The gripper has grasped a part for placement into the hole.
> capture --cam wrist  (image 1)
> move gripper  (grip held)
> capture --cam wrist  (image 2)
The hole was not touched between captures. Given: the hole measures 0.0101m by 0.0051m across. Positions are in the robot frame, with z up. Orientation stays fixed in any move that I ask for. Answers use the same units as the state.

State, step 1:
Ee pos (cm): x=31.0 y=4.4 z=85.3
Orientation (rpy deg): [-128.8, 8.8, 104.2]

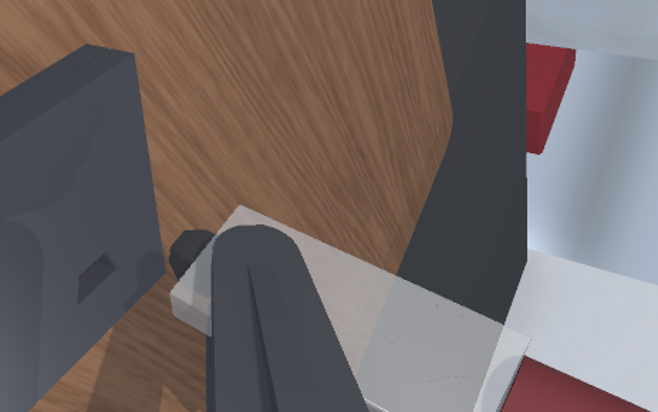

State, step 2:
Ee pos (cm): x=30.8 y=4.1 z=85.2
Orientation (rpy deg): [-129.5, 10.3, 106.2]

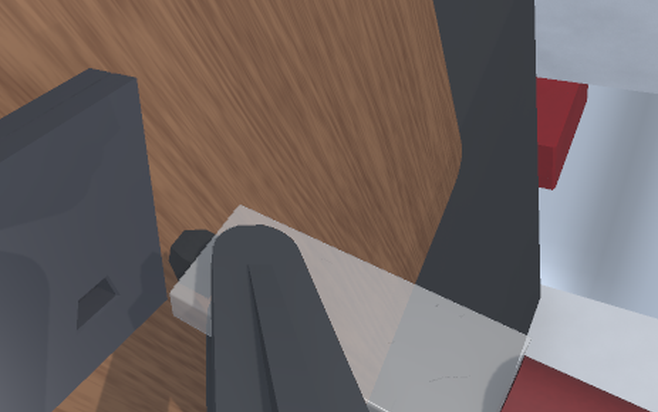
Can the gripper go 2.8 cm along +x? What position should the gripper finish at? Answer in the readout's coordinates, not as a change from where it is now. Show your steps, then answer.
Now at x=30.8 y=4.1 z=85.2
Move by x=2.8 y=0.0 z=0.0
x: 30.8 + 2.8 = 33.6
y: 4.1 + 0.0 = 4.1
z: 85.2 + 0.0 = 85.2
Answer: x=33.6 y=4.1 z=85.2
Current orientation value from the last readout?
[-129.5, 10.3, 106.2]
